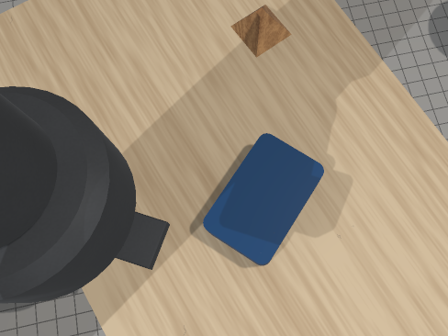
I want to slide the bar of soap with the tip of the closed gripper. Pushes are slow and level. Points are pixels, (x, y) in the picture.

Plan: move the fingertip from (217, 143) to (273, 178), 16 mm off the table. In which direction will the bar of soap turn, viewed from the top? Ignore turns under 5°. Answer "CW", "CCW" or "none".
CW
